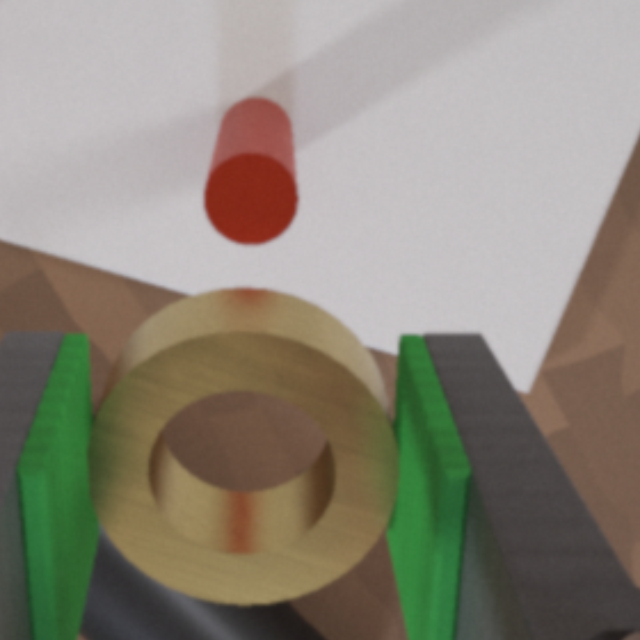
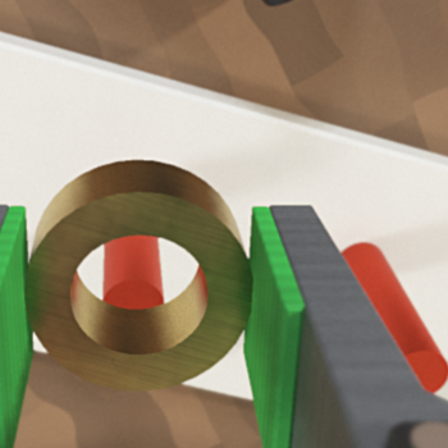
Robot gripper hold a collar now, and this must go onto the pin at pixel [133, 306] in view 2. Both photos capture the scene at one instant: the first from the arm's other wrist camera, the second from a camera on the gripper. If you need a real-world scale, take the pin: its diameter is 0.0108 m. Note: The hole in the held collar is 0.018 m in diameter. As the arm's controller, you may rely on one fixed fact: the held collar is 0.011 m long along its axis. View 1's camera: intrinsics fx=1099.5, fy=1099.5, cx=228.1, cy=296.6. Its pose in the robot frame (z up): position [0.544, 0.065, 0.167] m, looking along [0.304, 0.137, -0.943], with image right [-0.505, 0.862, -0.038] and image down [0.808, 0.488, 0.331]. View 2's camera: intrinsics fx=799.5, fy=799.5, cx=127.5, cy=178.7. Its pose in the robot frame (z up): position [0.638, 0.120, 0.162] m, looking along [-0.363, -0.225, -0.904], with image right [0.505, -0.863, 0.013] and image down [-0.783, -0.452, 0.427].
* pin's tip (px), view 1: (250, 199)
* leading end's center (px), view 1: (244, 418)
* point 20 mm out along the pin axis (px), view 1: (246, 251)
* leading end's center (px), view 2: (137, 255)
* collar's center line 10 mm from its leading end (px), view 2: (138, 291)
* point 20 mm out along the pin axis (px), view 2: (135, 383)
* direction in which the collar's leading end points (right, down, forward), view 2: [-0.01, -0.39, 0.92]
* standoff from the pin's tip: 16 mm
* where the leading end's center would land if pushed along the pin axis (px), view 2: (134, 205)
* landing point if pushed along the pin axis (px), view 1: (248, 360)
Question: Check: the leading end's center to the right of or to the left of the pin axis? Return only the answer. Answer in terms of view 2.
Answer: right
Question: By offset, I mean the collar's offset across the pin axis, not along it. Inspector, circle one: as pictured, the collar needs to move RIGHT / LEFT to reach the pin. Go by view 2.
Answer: Left
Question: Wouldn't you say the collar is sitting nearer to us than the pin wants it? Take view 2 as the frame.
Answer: Yes
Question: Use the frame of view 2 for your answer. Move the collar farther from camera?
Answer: Yes
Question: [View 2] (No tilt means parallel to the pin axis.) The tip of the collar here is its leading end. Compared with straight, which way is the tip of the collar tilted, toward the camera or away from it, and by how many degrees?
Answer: Away from the camera, 2°
